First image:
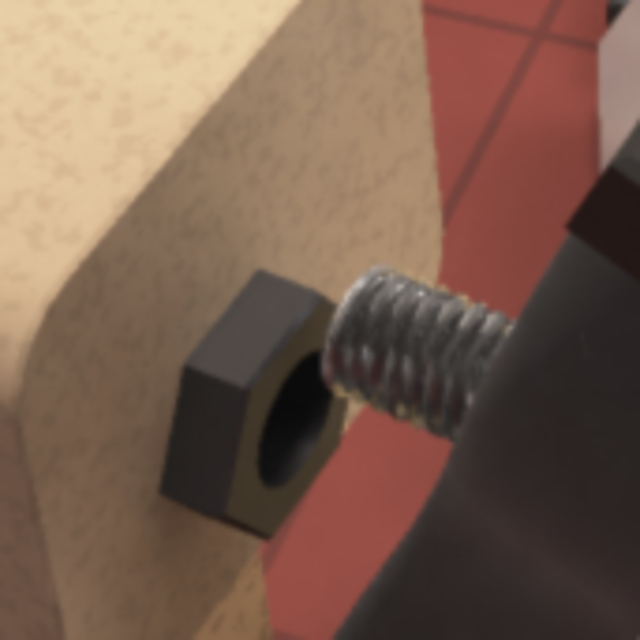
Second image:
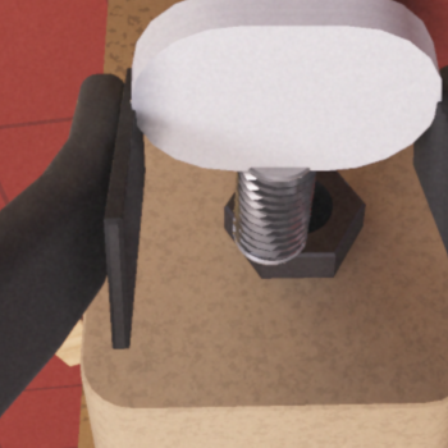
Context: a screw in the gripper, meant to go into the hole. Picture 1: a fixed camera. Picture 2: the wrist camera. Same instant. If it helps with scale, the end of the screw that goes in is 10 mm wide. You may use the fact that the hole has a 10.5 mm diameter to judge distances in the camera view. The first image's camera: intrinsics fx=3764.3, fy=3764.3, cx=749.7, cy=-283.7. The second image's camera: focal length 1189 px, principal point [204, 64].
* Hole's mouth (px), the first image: [296, 419]
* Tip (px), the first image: [357, 326]
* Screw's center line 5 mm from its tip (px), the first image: [417, 352]
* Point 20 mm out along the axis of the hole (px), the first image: [540, 516]
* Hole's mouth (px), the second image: [295, 204]
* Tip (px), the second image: [269, 235]
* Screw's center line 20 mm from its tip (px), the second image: [279, 138]
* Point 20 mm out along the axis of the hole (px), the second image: [300, 109]
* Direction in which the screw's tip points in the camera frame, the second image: [-0.02, 0.69, 0.73]
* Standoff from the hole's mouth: 0.003 m
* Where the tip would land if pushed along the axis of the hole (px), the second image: [269, 250]
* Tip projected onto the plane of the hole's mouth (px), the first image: [315, 310]

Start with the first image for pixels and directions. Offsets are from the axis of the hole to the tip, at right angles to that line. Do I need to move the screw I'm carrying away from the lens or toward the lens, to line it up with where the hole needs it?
I need to move it away from the lens.

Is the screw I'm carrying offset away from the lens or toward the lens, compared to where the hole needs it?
It's offset toward the lens.

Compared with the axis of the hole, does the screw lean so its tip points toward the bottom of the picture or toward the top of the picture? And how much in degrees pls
2° up

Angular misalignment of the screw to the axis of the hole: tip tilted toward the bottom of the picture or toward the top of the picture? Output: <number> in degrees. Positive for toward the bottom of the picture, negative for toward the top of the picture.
-2

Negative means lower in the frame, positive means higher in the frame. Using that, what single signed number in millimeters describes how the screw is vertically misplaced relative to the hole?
+8 mm

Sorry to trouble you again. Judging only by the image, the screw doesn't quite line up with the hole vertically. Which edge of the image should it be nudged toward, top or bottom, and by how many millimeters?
Bottom, 8 mm

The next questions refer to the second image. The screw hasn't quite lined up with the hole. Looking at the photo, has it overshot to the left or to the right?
It has overshot to the left.
